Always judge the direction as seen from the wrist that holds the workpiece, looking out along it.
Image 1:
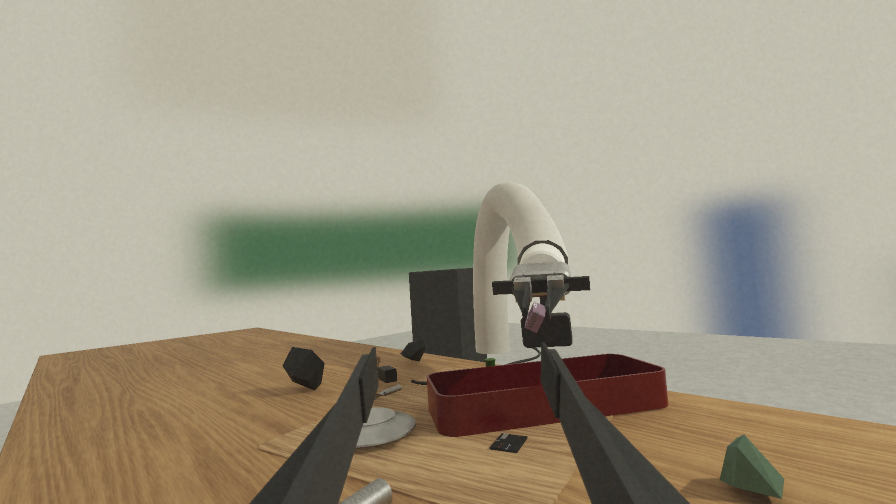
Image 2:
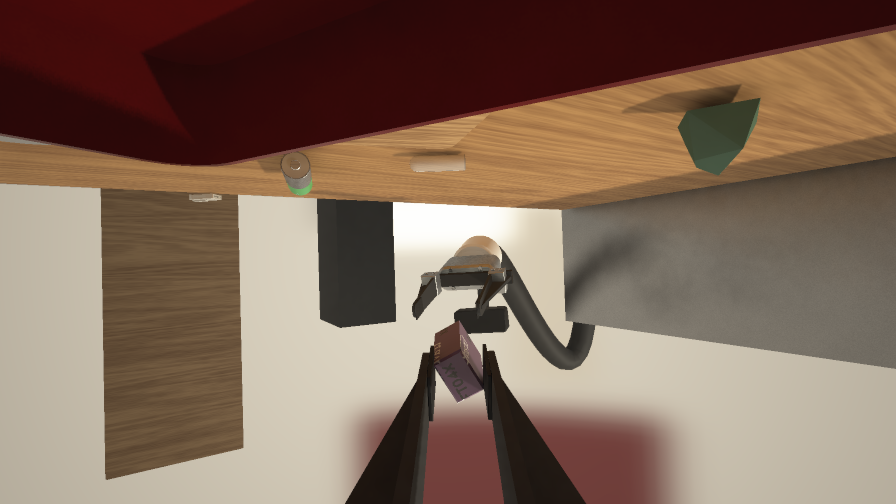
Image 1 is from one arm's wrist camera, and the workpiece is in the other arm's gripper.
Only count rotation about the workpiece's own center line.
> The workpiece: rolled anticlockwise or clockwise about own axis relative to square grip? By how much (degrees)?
anticlockwise, 29°
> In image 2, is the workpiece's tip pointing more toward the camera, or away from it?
away
